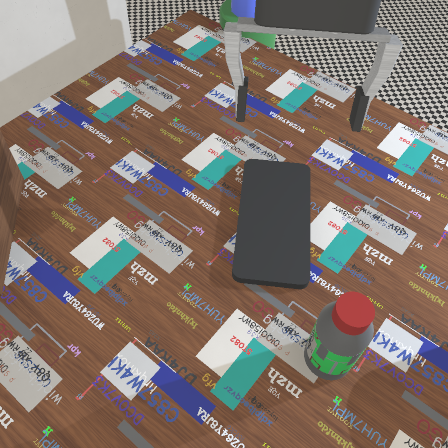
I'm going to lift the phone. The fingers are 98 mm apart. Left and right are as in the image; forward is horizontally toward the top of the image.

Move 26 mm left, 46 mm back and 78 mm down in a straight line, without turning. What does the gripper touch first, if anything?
Nothing
